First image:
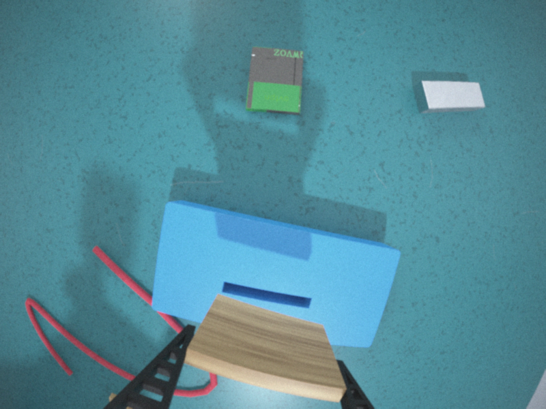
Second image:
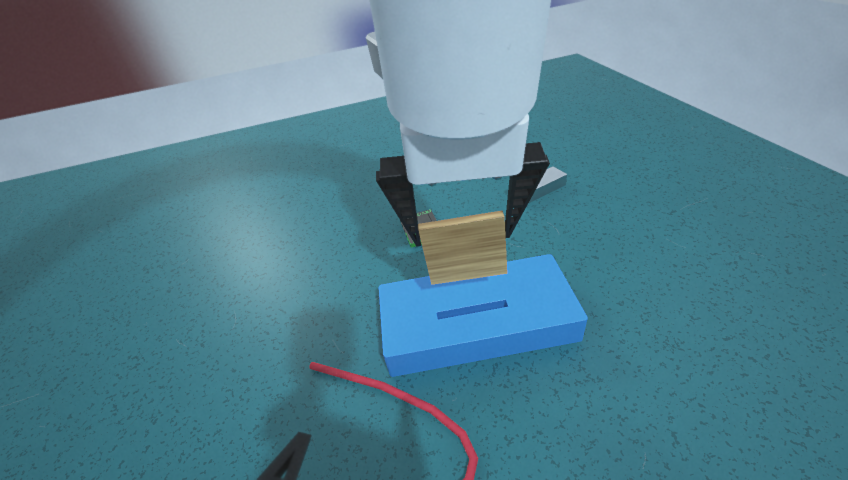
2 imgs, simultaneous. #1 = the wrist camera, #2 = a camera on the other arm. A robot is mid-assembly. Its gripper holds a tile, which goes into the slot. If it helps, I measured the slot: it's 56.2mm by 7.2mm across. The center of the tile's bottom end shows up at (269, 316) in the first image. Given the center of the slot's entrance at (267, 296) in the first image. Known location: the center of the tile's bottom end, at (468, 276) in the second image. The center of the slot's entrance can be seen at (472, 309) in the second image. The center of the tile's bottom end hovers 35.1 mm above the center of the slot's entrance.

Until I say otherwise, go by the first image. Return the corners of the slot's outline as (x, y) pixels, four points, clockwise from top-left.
(223, 281), (311, 298), (308, 308), (221, 292)
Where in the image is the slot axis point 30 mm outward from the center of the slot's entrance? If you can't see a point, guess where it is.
(269, 316)
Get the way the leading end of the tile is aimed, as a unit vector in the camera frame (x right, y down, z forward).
[0.00, -0.04, 1.00]
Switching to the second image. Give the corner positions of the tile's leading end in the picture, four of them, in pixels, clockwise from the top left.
(431, 278), (505, 267), (507, 273), (431, 284)
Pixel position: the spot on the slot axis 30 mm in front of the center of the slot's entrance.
(470, 283)
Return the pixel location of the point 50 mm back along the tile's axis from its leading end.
(461, 224)
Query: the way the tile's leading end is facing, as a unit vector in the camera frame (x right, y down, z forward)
[0.17, 0.74, 0.65]
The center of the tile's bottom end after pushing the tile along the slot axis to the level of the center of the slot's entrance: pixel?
(470, 306)
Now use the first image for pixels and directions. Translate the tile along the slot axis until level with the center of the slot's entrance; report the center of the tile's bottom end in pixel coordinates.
(267, 291)
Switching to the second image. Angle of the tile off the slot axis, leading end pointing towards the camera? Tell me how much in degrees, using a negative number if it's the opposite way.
-1
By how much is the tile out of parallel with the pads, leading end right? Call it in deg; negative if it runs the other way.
5
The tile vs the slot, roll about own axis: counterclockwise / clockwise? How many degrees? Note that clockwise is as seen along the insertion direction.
Clockwise, 6°
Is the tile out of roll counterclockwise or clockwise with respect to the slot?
Clockwise
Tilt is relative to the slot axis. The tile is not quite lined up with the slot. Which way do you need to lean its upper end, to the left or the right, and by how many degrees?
To the right, 3°
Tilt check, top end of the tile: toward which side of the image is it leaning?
Left
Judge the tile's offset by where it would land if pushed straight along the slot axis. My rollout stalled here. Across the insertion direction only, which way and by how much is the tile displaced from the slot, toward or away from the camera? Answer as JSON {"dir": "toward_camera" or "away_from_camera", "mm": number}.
{"dir": "away_from_camera", "mm": 2.6}
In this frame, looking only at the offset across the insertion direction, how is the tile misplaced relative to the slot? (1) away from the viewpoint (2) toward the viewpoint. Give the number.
1
